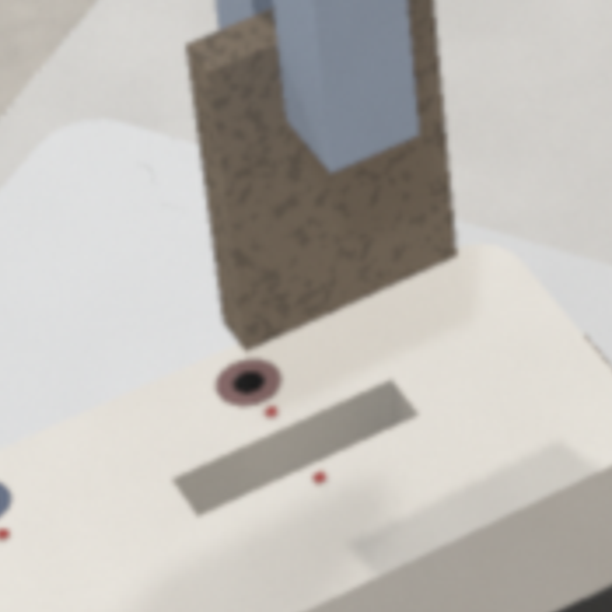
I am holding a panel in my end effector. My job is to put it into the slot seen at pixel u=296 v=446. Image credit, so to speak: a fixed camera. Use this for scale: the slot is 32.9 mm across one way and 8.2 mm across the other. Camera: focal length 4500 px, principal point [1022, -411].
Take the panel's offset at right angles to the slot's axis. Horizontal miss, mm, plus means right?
8 mm

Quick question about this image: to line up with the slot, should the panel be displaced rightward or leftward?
It should be displaced leftward.

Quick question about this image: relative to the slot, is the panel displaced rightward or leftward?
It's displaced rightward.

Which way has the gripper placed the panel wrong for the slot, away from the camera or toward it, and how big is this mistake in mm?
Away from the camera, 2 mm.

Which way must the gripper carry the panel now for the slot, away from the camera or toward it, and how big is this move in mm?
Toward the camera, 2 mm.

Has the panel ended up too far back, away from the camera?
Yes
